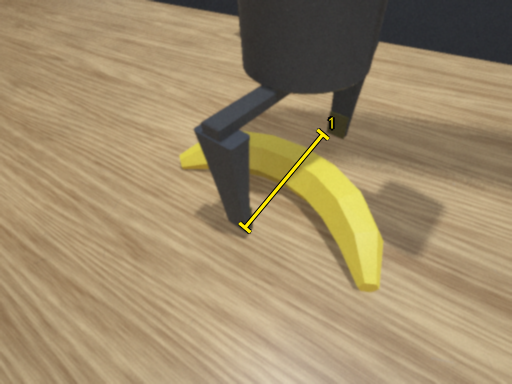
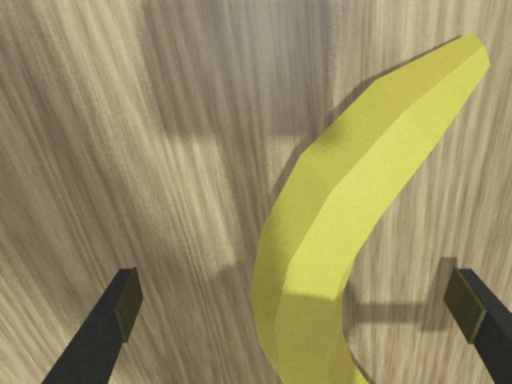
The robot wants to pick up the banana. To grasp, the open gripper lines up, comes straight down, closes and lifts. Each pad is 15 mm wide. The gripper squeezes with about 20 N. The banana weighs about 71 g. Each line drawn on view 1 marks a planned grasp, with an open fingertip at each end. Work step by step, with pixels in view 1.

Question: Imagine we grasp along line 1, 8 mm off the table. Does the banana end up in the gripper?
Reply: Open fingertips: (244, 227) and (322, 134)
Way in: clear.
The fingers overlap it by 18 mm from their tips.
Width at the pads: 30 mm
Once gripped, the pads press on it about 5° from head-on.
Weight: about 71 g
Center of mass: (287, 177), 9 mm horizontally from the middle of where it's gripped
The pads can hold that.
Answer: Yes.
